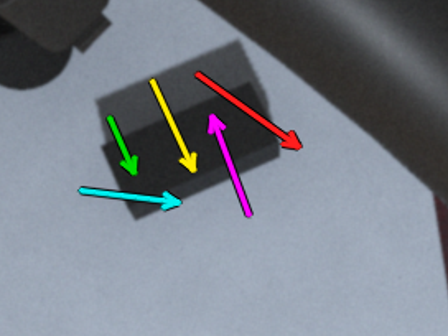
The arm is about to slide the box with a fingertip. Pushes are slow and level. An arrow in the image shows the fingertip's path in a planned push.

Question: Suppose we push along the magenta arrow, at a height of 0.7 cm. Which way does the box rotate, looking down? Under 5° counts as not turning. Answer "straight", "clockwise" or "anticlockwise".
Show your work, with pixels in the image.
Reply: The push goes from (248, 214) to (212, 117).
In the image, it goes mostly up.
The center of mass is at (192, 151). Projected to the push's height, it's at (193, 156).
The push's line passes right of the center of mass.
Pushing up, right of the center of mass, turns it counterclockwise.
Answer: anticlockwise
